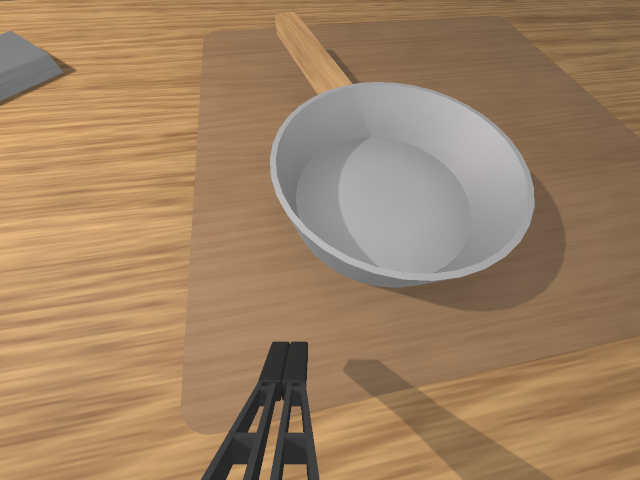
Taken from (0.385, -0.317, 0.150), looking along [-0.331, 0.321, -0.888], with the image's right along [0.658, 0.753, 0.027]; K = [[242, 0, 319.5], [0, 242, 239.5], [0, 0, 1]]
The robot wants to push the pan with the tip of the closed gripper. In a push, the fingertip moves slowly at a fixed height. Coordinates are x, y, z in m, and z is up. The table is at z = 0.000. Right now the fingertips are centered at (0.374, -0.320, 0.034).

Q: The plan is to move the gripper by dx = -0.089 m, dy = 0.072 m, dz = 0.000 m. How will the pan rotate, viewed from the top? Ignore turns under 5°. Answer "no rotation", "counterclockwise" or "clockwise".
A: clockwise
